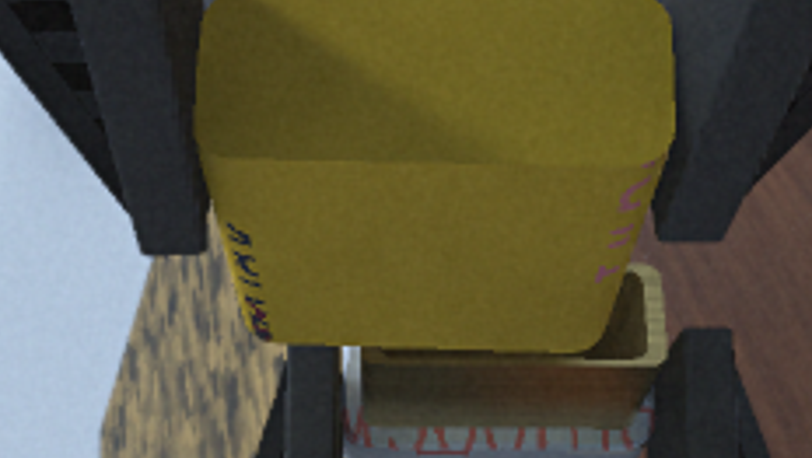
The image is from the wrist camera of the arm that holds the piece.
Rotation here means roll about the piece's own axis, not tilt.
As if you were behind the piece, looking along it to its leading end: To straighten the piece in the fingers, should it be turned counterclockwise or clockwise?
Counterclockwise
